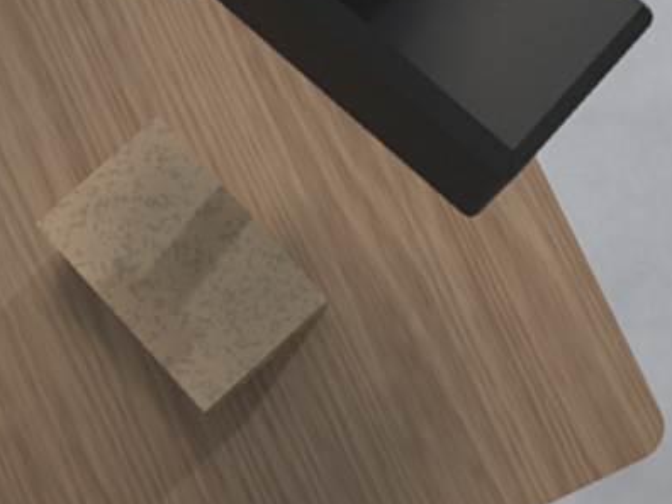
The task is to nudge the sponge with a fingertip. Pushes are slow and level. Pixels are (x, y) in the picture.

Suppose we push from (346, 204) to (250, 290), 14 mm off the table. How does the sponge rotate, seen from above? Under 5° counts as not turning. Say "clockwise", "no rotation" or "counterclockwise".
clockwise
